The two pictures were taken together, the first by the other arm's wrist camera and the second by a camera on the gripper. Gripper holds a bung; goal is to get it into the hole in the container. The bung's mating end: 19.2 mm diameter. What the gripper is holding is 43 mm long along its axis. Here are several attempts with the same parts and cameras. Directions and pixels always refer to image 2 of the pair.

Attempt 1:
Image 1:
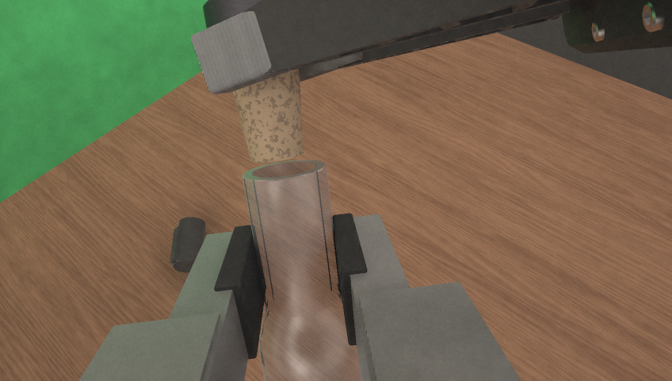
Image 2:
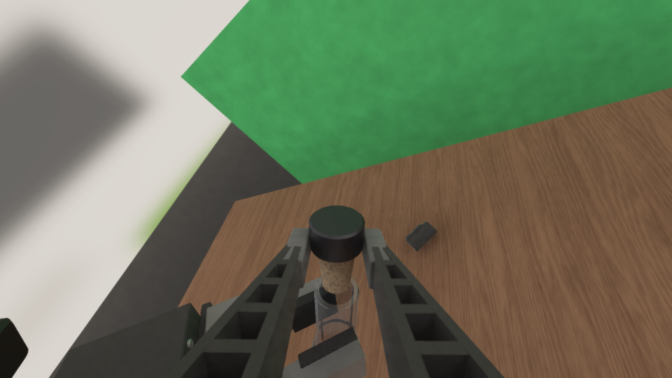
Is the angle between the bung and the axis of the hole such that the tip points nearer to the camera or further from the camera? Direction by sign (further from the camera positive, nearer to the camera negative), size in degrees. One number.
0
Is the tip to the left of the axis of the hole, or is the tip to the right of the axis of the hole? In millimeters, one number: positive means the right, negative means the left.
-0.2
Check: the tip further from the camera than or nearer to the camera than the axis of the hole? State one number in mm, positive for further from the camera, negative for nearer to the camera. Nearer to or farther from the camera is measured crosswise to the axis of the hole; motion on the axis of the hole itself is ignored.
1.7
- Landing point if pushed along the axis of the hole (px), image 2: [336, 286]
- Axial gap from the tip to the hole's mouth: 4.0 mm

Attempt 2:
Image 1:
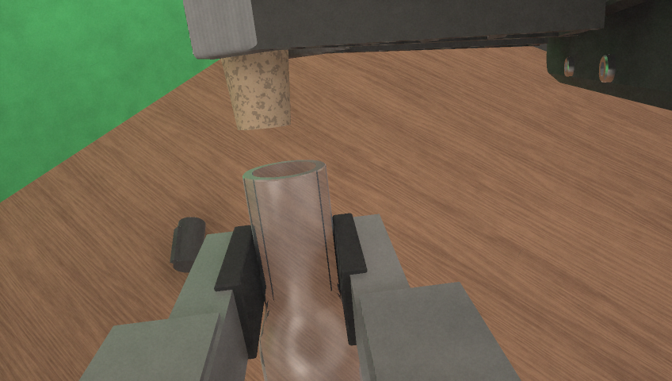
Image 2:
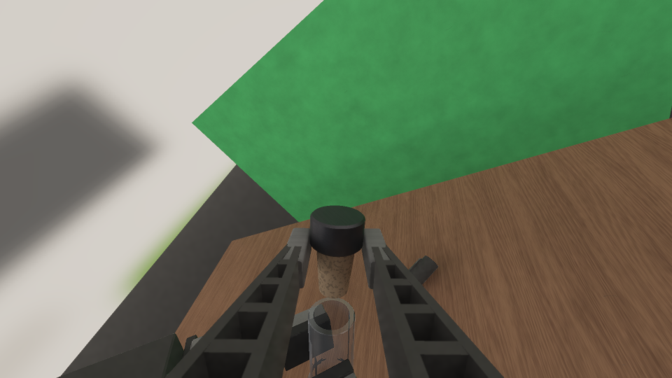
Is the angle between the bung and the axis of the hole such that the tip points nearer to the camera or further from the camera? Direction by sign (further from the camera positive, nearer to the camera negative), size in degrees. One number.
0
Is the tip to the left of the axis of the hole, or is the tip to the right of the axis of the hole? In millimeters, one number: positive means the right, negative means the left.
1.0
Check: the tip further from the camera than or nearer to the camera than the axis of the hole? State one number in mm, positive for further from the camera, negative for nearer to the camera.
5.0
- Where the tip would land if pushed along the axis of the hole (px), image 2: [333, 306]
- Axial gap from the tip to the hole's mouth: 12.8 mm
